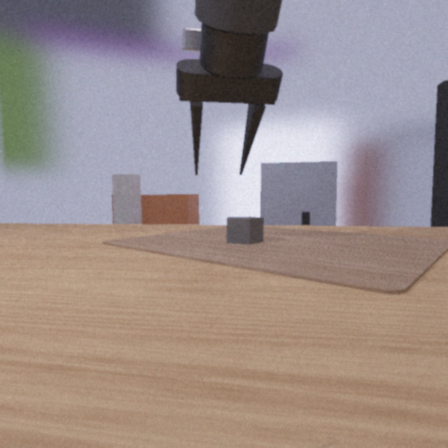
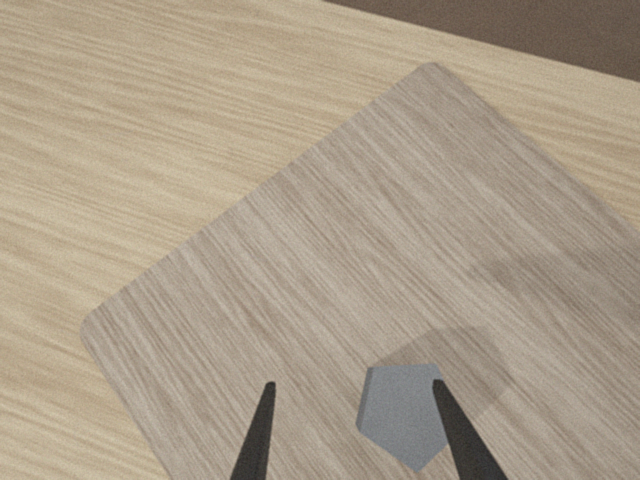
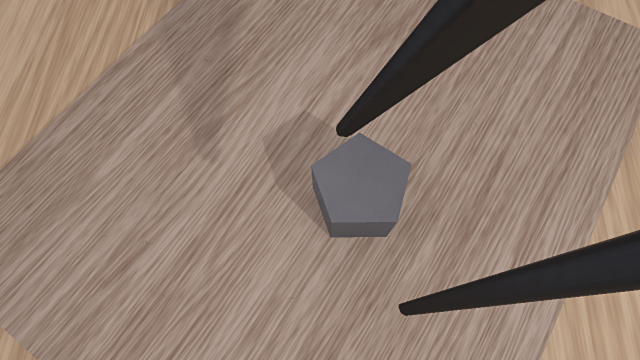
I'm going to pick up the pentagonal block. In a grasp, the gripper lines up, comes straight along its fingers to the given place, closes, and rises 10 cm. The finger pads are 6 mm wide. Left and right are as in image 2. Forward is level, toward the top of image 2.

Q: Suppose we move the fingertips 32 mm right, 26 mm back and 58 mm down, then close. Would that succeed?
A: No

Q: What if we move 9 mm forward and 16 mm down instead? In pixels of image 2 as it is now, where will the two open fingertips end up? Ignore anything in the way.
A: [281, 360] and [420, 358]

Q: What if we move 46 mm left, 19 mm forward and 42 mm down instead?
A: [188, 339] and [305, 338]

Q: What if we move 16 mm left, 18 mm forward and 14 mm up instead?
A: [224, 330] and [390, 328]
